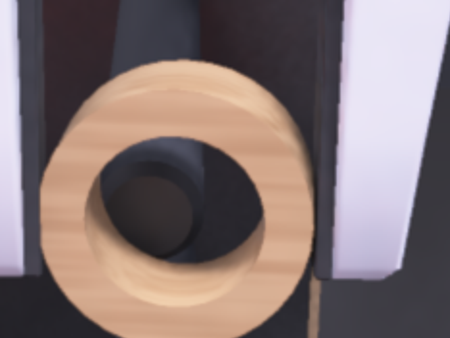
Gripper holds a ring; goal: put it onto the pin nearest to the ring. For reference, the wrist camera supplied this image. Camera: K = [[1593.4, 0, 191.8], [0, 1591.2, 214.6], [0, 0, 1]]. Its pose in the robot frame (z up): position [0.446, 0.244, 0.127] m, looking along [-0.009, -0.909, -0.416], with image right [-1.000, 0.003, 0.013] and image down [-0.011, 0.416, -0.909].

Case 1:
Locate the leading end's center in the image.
(184, 185)

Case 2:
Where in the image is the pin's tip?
(148, 216)

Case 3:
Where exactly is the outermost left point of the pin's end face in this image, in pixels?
(104, 215)

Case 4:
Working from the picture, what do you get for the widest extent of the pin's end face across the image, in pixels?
88

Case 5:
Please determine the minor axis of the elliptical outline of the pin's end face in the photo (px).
79

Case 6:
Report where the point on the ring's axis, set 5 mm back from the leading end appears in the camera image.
(177, 210)

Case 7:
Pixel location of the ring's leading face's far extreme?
(179, 303)

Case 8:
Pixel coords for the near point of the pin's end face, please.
(149, 176)

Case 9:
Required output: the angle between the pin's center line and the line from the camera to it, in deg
25

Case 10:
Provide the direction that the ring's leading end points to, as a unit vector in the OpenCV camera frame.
[0.08, -0.34, 0.94]

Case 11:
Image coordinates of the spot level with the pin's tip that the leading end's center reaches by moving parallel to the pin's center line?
(184, 178)

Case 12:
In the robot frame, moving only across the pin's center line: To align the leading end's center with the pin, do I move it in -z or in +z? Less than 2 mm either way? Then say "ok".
-z

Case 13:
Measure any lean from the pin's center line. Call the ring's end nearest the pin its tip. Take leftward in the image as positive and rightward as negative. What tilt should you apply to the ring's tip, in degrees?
5°

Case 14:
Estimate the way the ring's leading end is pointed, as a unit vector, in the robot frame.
[-0.08, -0.99, -0.08]

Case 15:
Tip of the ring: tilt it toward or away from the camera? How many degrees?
Toward, 4°

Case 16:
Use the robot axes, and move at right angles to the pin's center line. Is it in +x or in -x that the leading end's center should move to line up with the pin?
+x

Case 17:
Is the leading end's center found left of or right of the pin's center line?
right

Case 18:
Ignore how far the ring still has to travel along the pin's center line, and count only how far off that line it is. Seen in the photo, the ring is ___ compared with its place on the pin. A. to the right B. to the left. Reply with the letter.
A

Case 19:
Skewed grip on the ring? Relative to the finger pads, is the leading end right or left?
right

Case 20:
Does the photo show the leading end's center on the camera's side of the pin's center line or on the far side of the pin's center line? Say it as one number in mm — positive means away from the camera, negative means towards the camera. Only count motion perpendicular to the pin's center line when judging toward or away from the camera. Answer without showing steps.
-2.9

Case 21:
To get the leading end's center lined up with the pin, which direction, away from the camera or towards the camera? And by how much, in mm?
2.9 mm away

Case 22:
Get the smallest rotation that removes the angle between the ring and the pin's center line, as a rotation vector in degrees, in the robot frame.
[-5, 0, 5]
